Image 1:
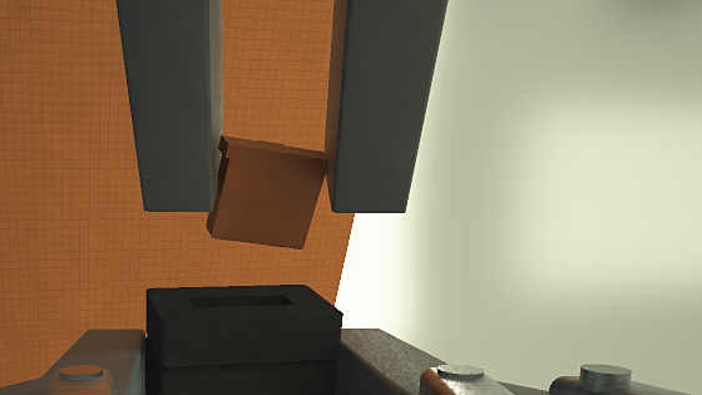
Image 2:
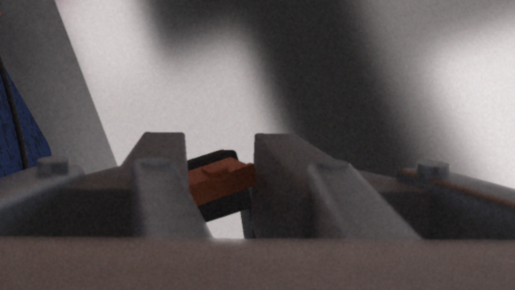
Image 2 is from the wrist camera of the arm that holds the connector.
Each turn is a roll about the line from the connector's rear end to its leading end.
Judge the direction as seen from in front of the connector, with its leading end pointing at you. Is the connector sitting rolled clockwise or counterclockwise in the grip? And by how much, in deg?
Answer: 17° clockwise
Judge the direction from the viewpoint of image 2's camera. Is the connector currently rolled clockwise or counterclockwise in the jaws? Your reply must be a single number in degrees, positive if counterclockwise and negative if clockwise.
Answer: 17
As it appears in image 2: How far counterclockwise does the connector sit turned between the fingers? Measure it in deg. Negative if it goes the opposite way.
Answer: 17
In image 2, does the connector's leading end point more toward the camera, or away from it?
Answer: Away
